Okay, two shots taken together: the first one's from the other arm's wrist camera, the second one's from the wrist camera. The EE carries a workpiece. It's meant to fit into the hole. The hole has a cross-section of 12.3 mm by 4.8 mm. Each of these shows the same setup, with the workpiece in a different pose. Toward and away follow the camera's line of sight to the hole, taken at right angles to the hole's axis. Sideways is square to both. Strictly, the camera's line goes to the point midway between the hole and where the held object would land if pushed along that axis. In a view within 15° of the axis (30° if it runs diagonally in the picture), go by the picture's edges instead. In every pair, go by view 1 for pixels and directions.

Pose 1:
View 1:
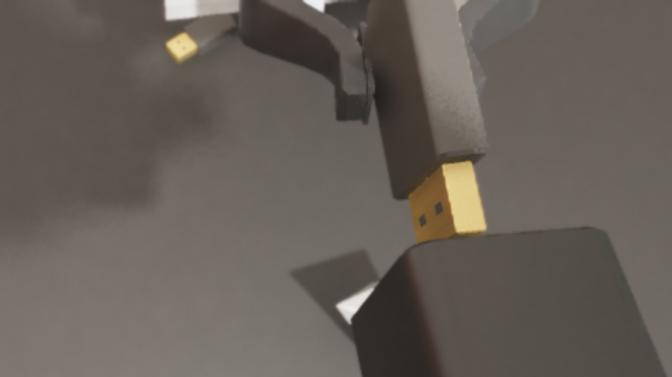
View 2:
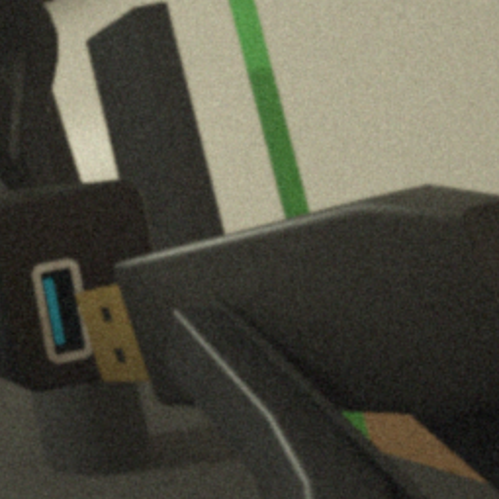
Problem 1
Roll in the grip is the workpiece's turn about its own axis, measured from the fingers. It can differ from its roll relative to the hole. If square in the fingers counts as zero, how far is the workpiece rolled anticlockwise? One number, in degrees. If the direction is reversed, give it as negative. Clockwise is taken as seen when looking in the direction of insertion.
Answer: 11
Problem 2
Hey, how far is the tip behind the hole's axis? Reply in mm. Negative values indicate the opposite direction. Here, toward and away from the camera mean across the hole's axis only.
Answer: 2
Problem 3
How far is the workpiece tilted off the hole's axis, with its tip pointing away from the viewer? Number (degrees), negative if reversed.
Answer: 11
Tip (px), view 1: [451, 245]
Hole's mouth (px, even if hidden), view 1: [473, 287]
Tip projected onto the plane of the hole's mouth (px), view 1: [465, 293]

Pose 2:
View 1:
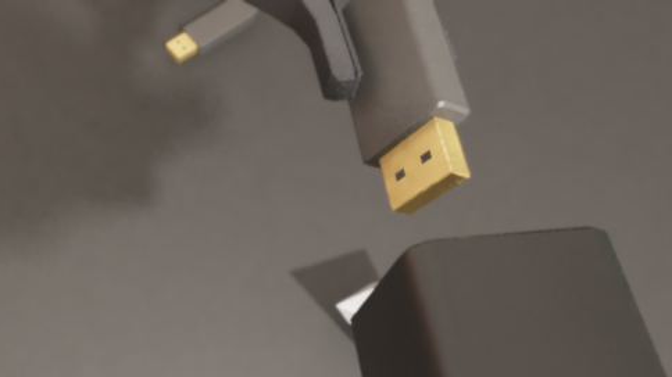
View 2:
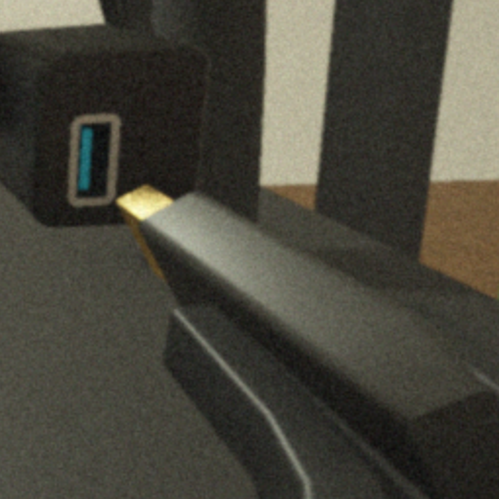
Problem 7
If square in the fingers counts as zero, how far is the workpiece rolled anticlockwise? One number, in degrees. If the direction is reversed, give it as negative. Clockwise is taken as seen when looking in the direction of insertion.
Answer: 28
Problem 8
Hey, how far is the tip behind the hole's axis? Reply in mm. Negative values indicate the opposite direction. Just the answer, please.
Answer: 4
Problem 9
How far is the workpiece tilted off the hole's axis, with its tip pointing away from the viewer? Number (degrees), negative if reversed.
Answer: 0
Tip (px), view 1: [429, 195]
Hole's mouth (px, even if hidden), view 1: [473, 287]
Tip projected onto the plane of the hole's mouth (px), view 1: [459, 298]
